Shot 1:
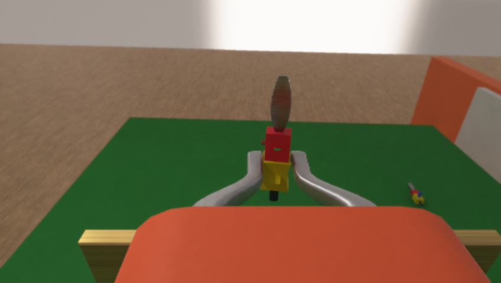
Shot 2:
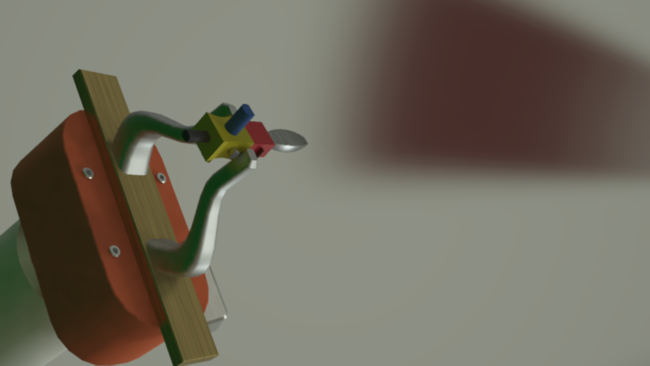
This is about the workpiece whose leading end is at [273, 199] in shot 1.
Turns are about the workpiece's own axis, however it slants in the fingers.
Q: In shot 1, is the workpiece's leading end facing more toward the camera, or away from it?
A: away

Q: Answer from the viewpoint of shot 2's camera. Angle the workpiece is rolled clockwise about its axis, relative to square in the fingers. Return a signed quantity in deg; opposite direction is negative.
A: -8
